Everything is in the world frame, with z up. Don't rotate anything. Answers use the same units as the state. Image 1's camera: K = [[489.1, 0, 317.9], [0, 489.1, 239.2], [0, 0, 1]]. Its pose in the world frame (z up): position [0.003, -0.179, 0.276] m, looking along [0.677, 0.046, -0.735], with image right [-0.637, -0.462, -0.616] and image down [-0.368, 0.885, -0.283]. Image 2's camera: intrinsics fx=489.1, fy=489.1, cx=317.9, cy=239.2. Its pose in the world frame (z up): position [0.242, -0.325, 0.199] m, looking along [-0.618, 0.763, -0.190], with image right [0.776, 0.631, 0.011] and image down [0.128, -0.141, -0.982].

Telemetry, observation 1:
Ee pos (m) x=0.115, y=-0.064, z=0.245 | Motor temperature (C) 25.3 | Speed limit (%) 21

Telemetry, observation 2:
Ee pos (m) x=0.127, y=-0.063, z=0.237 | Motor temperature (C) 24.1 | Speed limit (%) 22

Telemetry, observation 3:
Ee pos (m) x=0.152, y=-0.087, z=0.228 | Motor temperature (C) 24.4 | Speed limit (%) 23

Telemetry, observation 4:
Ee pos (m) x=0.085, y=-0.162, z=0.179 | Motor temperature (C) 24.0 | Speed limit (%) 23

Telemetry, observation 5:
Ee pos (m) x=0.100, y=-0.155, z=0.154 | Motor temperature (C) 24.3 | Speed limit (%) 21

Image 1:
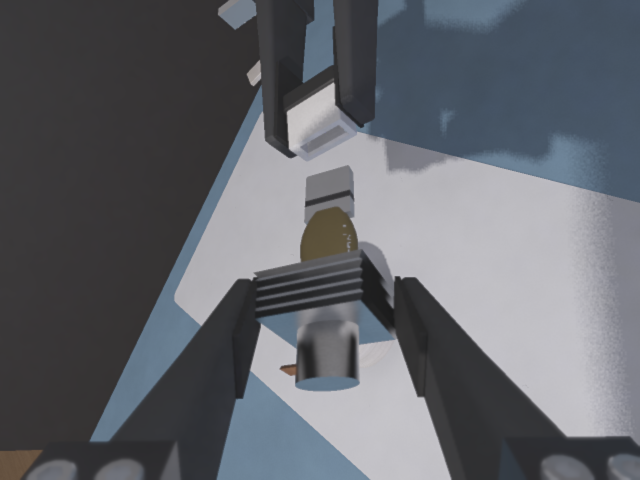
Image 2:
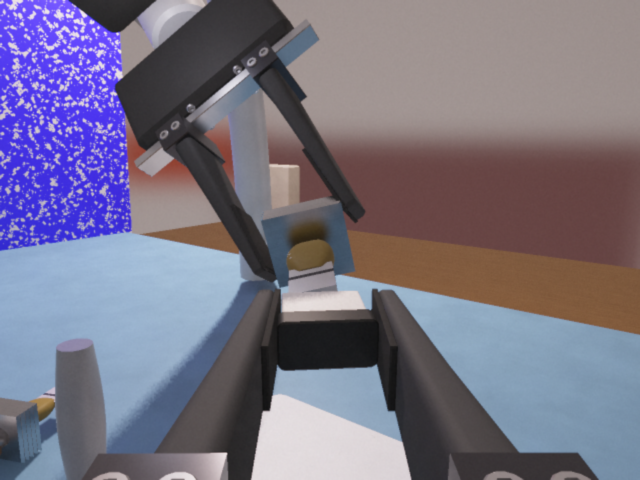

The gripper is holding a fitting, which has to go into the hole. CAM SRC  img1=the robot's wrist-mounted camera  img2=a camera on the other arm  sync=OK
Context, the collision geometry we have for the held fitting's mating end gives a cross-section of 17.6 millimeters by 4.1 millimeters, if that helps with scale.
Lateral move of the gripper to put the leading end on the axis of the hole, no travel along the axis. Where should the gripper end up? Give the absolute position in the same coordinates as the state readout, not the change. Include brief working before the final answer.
Now at x=0.100, y=-0.155, z=0.154
Move by x=0.001, y=0.001, z=0.001
x: 0.100 + 0.001 = 0.101
y: -0.155 + 0.001 = -0.154
z: 0.154 + 0.001 = 0.155
Final answer: x=0.101, y=-0.154, z=0.155
